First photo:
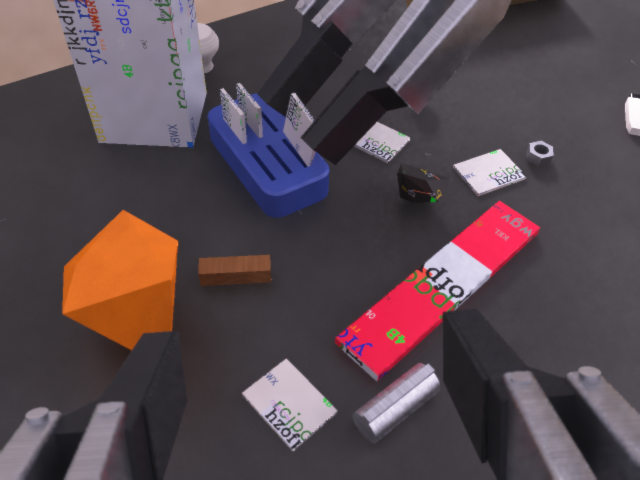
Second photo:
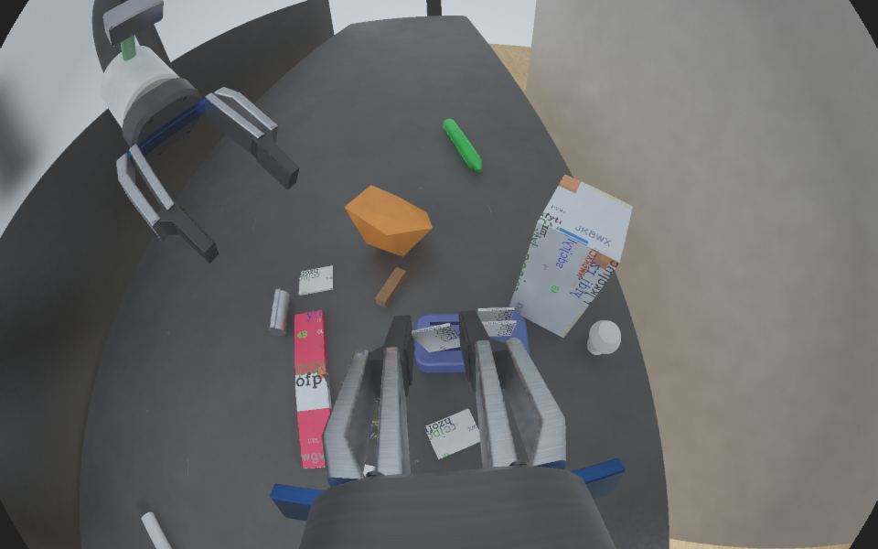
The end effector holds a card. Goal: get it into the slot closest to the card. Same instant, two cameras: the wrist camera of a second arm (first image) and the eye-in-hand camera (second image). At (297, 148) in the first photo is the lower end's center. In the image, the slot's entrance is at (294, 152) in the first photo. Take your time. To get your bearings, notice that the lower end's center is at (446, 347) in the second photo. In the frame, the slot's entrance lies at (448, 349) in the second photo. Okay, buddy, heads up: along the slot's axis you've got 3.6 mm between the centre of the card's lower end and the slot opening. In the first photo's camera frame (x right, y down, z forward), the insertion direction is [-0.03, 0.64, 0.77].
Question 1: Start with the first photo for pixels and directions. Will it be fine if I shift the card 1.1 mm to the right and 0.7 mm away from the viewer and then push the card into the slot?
Not yet. That move goes the wrong way. Swing the card's tail end 8° to the left and 15° away from the viewer, pivoting on its lower end. Roll it 4° clockwise, as seen from its tail end. Move the card 1.1 mm to the left and 0.7 mm away from the viewer. Then slide it straight in.
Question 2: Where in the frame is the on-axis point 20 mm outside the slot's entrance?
(294, 122)
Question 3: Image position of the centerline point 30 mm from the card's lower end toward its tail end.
(305, 114)
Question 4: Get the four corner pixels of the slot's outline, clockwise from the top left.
(281, 139), (285, 138), (309, 166), (304, 167)
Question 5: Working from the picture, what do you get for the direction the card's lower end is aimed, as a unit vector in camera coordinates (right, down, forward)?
[-0.17, 0.41, 0.90]
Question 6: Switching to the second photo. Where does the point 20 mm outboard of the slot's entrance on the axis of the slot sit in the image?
(448, 337)
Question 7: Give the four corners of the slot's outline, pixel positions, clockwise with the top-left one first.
(429, 347), (466, 346), (466, 350), (429, 351)
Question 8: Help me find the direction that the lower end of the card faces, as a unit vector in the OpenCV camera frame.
[0.32, 0.54, 0.78]
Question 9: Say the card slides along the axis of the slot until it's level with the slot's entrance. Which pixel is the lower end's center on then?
(446, 349)
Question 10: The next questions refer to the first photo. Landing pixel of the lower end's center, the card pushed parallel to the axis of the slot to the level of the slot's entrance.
(297, 153)
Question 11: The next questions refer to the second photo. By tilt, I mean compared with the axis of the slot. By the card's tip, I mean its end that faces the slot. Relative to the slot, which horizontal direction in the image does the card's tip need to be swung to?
Left
